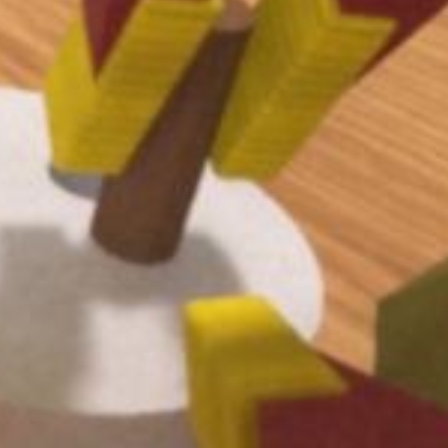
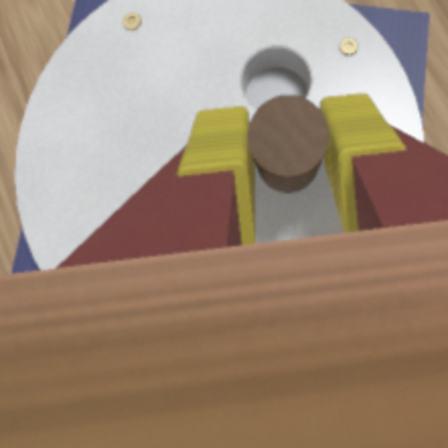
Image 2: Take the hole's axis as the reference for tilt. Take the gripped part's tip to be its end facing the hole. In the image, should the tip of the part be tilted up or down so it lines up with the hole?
down

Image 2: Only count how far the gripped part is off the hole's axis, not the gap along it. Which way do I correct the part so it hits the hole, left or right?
left

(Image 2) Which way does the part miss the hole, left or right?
right

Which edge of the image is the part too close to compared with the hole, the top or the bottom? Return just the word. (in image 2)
bottom

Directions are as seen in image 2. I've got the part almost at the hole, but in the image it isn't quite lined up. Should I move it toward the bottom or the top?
top
